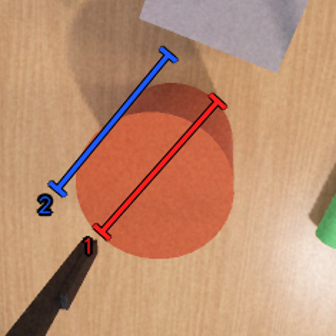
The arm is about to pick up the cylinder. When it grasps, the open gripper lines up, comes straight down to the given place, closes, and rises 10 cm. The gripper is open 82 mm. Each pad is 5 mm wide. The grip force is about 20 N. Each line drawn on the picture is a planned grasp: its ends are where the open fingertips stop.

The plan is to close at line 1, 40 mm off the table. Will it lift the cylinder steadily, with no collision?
Yes
